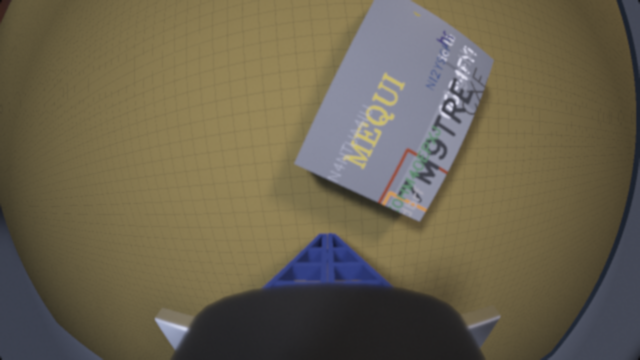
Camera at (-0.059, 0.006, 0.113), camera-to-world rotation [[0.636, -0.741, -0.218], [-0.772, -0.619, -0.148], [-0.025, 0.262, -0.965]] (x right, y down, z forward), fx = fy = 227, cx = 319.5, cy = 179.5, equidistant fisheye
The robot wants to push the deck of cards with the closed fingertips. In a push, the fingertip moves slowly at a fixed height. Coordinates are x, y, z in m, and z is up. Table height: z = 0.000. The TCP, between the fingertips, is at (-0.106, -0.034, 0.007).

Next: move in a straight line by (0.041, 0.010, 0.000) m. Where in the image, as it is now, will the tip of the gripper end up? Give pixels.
(364, 169)

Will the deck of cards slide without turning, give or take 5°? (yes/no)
yes
